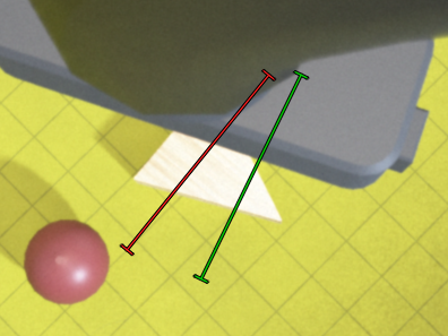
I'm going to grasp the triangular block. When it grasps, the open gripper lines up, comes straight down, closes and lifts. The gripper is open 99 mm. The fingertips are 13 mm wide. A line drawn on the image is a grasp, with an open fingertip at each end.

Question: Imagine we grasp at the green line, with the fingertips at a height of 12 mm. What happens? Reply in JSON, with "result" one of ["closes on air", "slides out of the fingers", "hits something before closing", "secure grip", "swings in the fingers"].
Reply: {"result": "secure grip"}
